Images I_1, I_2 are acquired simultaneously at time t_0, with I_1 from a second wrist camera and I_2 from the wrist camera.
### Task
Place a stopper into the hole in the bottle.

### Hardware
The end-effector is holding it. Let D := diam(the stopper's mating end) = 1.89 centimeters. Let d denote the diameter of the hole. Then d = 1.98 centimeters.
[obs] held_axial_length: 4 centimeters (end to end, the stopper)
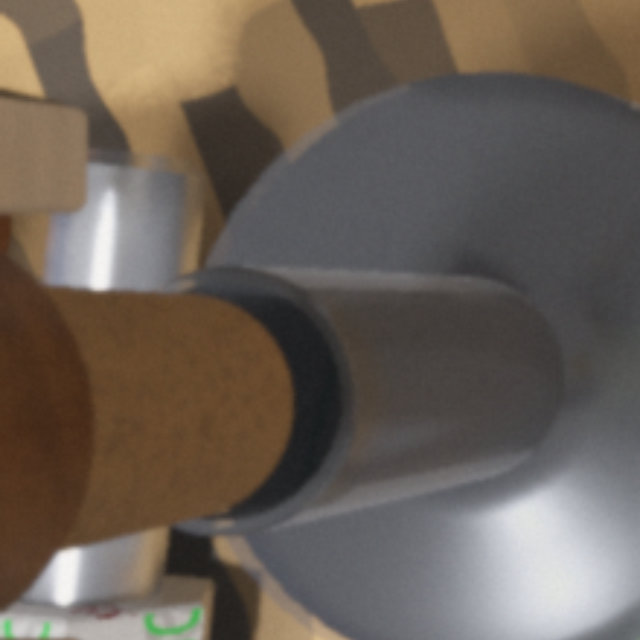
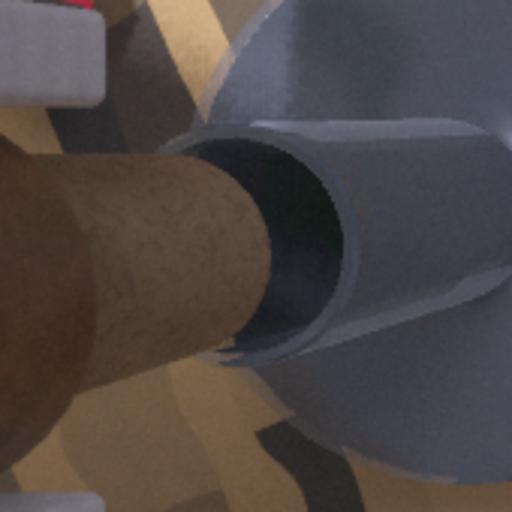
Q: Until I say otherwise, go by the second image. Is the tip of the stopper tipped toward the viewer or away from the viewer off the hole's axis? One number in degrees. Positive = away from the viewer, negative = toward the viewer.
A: 0

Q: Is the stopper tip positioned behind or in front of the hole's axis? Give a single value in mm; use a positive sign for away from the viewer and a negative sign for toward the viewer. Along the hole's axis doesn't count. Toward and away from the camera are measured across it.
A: +1

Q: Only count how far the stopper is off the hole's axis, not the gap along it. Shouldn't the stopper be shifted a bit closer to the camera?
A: Yes

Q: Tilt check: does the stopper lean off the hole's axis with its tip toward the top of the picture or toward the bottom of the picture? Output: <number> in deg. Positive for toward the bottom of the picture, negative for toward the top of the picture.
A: 0
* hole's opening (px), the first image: (223, 401)
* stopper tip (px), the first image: (181, 406)
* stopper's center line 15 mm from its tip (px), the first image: (29, 420)
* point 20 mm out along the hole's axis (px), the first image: (33, 419)
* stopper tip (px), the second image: (167, 255)
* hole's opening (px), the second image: (233, 246)
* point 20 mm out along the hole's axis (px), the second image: (68, 274)
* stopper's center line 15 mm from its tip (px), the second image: (31, 278)
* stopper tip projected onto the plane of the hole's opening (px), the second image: (219, 247)
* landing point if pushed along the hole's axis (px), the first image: (239, 400)

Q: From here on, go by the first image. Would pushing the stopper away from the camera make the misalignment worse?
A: No

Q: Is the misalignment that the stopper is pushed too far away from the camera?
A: No
